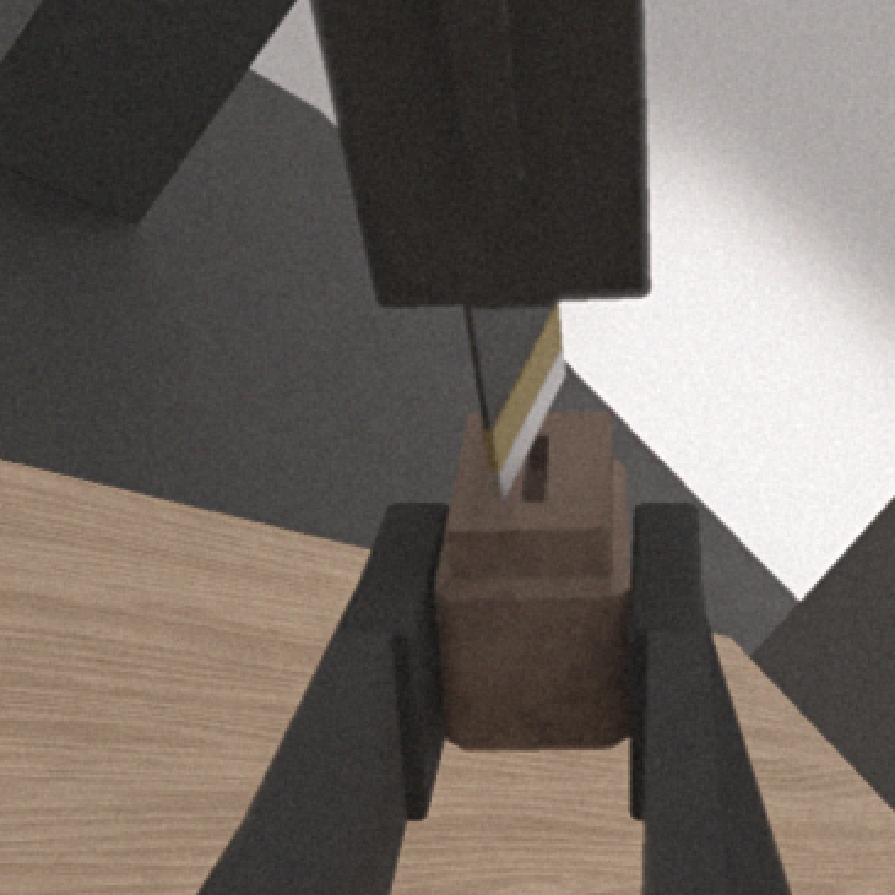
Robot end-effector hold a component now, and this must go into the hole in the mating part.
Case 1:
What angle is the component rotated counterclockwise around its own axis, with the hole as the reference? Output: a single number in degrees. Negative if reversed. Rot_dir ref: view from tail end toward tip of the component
-21
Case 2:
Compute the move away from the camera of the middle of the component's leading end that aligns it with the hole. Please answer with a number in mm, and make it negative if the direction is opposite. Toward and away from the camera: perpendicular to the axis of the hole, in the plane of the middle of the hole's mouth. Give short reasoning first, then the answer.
Tip at [530, 434], hole at [535, 466]
Gap along the axis ≈ 6.1 mm
Pushed straight in, it lands at [532, 493]
Its miss has a component of 26.9 px closer to the camera
Scale that way ≈ 3.92 px/mm
Offset = 26.9 / 3.92 = 6.9 mm
=> 6.9
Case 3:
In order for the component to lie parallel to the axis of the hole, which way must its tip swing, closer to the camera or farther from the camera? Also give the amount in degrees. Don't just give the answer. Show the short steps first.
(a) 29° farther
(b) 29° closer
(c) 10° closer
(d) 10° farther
If it were straight, the component would be seen about 69° from end-on
It's seen about 40° from end-on
Its tail end leans 69 - 40 = 29° closer to the camera, so its tip points farther from the camera
=> b
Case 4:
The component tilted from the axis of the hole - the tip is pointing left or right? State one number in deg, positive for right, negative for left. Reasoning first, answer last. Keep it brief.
Tip at [530, 434]
10 mm back along its center line: [521, 362]
If it were straight, that would be at [525, 332]
The difference has a component of 5.9 px left
At about 10.97 px/mm, that's 5.9 / 10.97 = 0.5 mm
Its tail end leans asin(0.5 / 10) = 3° that way, so its tip points right
=> 3
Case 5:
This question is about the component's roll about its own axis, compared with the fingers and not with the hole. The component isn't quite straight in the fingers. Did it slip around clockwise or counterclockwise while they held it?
It slipped around clockwise, 21 degrees.
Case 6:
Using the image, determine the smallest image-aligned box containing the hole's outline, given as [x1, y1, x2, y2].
[520, 434, 549, 501]
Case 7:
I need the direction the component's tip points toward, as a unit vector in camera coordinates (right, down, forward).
[0.01, 0.55, 0.84]
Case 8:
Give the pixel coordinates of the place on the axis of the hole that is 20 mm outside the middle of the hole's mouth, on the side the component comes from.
[527, 270]
